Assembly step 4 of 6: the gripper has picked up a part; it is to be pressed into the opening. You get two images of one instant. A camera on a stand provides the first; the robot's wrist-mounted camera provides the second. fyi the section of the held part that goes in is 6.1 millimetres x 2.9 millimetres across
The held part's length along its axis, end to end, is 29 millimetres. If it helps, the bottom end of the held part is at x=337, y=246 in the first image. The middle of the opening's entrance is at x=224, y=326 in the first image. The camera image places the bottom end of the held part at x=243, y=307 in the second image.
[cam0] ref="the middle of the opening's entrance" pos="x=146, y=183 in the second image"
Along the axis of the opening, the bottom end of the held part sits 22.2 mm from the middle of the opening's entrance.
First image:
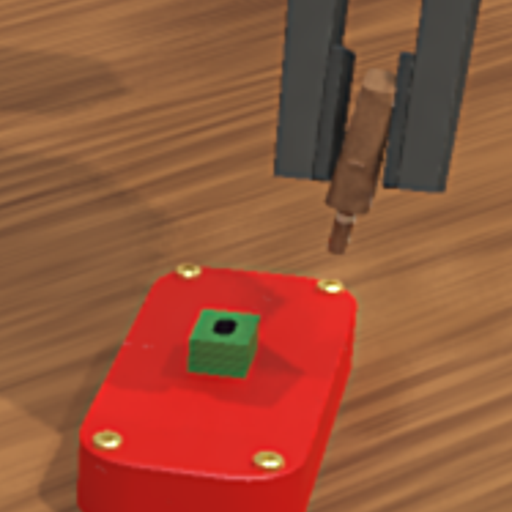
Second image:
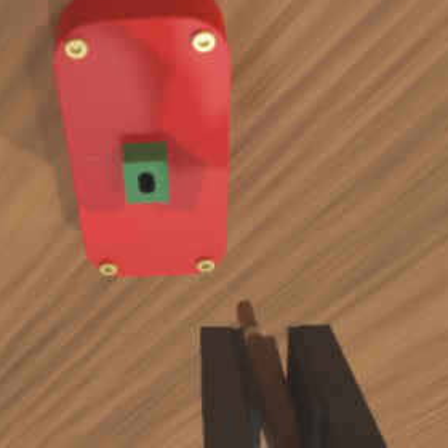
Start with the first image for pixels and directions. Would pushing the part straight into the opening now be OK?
Not yet. Tilt the part's back end 8 degrees left and 7 degrees away from the camera, pivoting on its tip. Shift the part 17 mm left and 16 mm away from the camera. Then push it straight in.
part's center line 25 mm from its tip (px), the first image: x=375, y=104
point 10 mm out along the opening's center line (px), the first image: x=228, y=271
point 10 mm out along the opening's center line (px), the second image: x=147, y=218
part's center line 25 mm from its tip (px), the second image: x=283, y=439
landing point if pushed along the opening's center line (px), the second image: x=230, y=221
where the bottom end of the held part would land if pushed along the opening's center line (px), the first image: x=326, y=373
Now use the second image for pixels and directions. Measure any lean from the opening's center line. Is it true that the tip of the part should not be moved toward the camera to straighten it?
Yes
